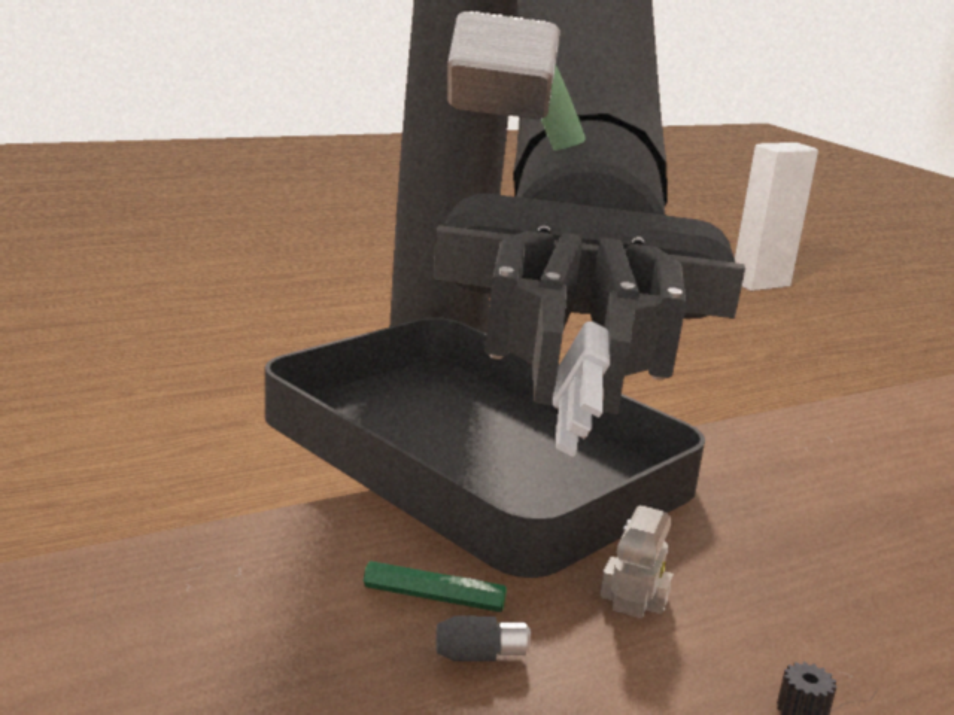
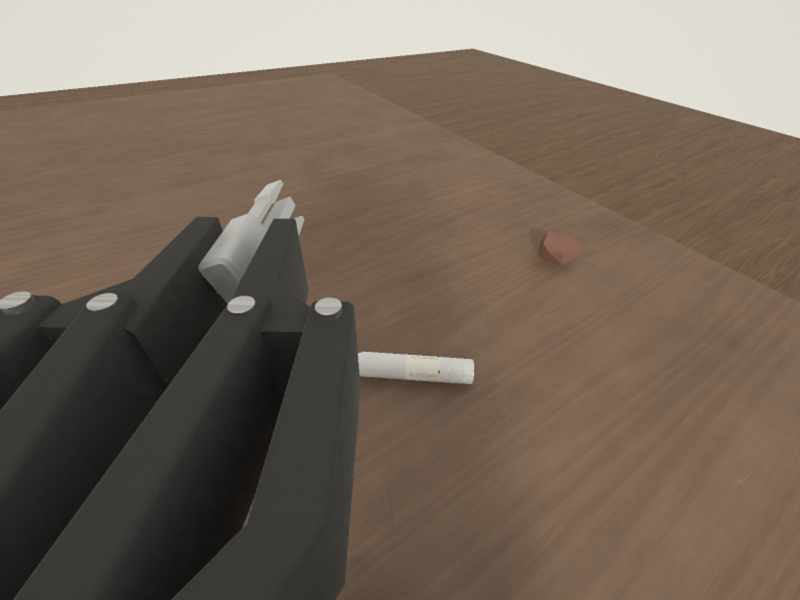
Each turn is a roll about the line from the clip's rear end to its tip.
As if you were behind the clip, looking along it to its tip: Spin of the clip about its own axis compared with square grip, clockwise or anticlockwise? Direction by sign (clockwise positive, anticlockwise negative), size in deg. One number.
-21
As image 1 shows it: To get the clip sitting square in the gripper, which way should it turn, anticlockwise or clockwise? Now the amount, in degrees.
Anticlockwise, 21°
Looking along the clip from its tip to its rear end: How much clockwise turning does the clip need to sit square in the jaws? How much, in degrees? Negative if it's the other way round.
-21
